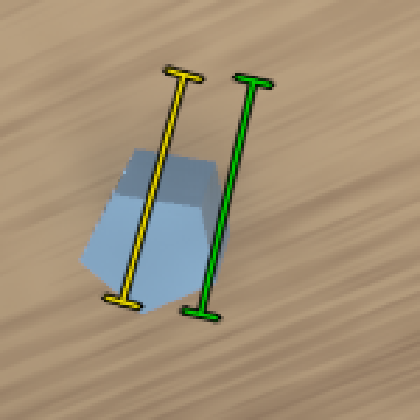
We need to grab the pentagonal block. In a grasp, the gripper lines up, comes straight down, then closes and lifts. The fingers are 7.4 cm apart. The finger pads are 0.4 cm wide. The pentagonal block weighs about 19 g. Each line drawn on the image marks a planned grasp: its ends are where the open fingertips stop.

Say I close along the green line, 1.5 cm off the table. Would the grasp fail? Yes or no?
Yes
